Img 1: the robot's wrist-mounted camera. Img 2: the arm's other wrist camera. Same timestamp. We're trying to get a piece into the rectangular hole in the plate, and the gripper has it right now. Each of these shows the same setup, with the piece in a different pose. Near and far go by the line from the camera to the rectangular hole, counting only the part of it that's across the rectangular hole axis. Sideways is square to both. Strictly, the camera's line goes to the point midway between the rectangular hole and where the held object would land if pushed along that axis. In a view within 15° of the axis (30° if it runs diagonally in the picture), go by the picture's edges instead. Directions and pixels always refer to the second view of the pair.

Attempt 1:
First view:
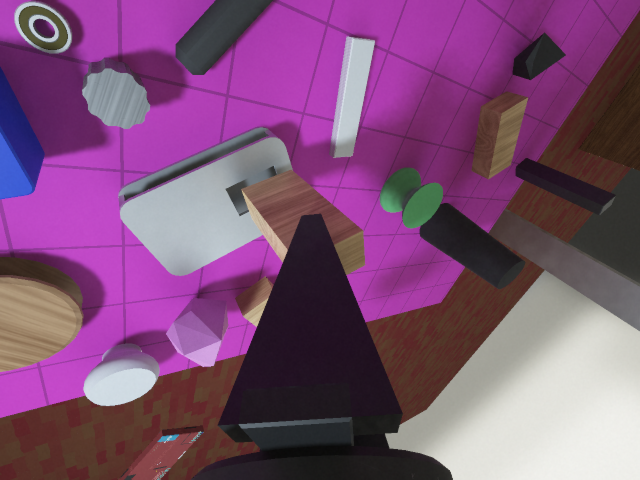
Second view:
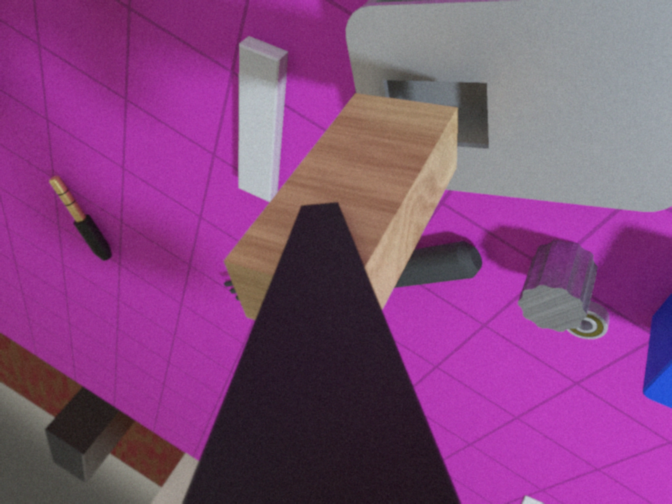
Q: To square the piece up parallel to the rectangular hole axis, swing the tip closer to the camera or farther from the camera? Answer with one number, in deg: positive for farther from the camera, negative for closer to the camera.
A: 3
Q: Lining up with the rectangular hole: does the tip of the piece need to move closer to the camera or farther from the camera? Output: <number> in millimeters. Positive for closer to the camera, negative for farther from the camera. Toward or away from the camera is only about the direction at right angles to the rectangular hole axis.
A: 4
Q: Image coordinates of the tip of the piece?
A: (406, 130)
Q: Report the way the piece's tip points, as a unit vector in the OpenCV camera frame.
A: [0.44, -0.69, 0.58]

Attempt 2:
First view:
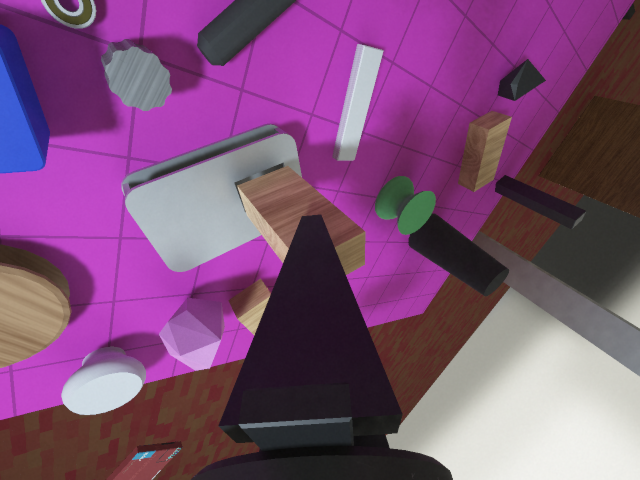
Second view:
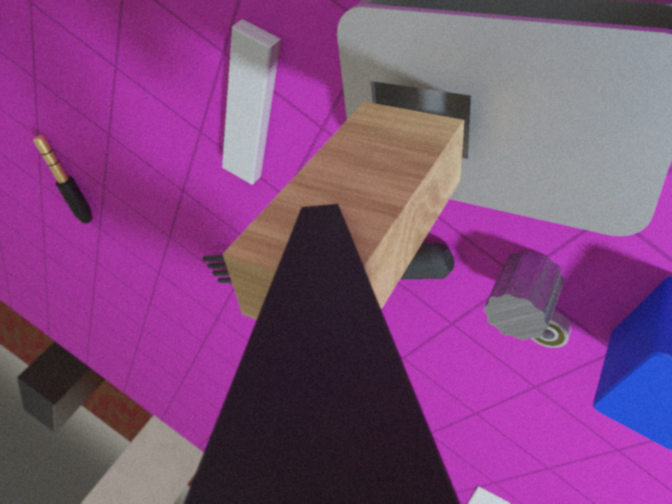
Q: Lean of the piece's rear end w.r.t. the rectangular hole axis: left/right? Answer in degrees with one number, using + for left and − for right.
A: 0
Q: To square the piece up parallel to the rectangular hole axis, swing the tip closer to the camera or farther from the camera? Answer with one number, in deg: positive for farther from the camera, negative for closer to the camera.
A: 0
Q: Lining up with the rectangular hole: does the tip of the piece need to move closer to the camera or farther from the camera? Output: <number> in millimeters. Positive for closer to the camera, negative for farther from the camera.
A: 1
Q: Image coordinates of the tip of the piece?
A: (412, 141)
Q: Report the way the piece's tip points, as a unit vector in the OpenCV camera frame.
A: [0.48, -0.64, 0.60]

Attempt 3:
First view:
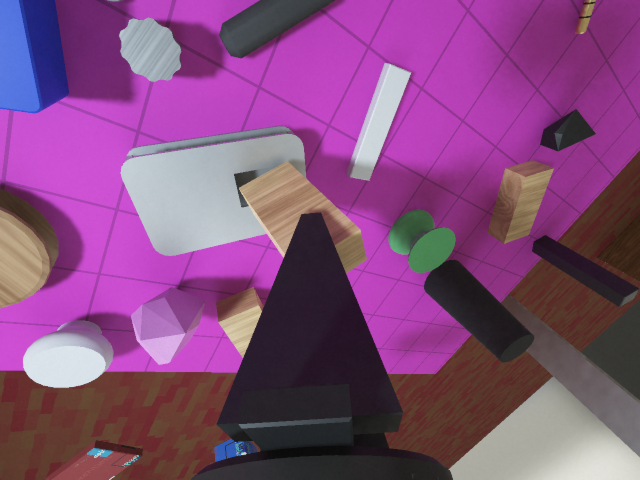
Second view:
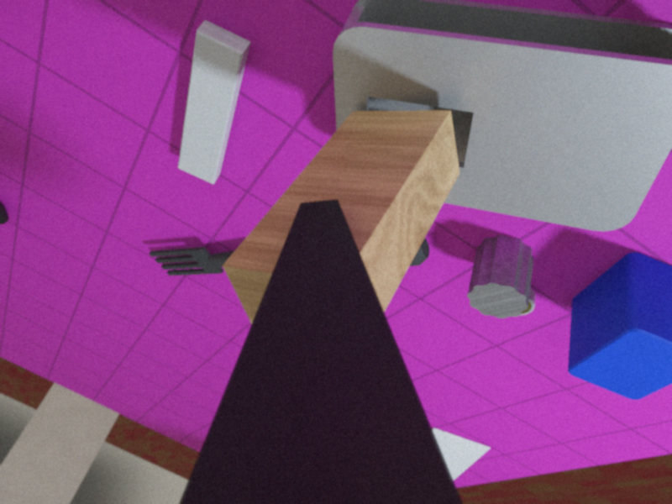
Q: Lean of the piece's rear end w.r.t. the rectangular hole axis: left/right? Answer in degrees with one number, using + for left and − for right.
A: 10
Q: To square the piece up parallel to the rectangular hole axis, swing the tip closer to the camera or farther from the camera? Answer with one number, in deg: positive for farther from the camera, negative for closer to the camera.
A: -4
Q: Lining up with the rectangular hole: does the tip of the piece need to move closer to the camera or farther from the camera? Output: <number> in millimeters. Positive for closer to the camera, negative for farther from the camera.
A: 0
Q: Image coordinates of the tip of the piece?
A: (405, 141)
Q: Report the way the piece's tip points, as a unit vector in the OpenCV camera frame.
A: [0.44, -0.65, 0.62]

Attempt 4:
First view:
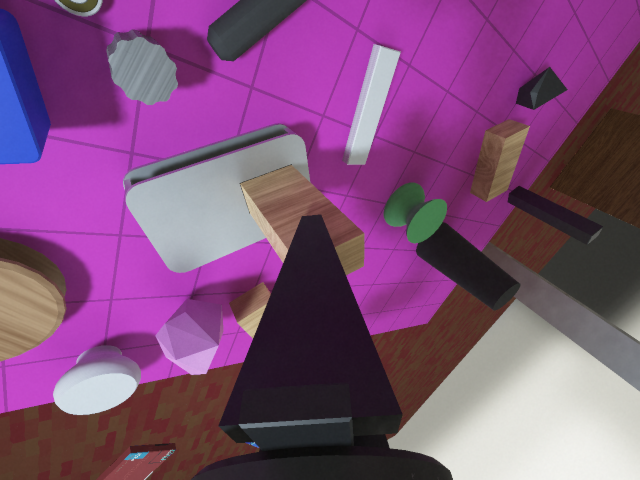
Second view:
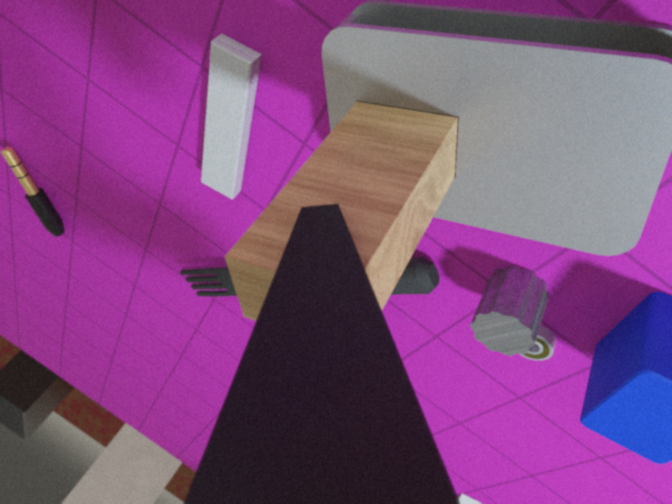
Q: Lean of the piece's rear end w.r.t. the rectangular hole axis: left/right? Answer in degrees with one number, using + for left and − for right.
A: 0
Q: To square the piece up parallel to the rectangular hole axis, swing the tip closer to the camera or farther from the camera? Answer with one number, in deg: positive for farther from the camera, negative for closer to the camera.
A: 0
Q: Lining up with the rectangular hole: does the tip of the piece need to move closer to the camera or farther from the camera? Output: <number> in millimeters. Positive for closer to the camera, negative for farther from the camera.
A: 0
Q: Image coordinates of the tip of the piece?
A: (405, 140)
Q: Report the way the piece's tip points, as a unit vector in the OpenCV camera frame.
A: [0.44, -0.65, 0.62]

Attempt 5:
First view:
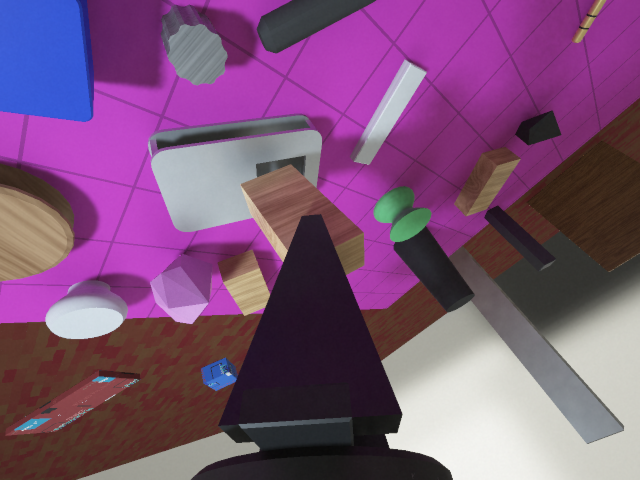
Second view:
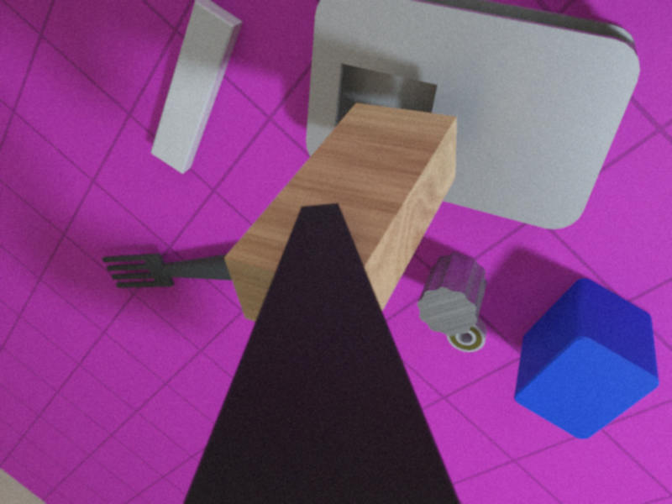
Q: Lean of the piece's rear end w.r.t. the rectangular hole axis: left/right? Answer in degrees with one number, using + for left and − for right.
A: 6
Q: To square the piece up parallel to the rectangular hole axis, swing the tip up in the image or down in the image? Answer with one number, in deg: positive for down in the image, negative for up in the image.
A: 11
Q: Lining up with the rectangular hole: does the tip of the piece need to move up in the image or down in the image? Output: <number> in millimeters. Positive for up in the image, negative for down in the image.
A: 4
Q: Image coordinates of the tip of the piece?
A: (405, 140)
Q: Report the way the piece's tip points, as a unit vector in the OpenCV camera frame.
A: [0.44, -0.65, 0.62]
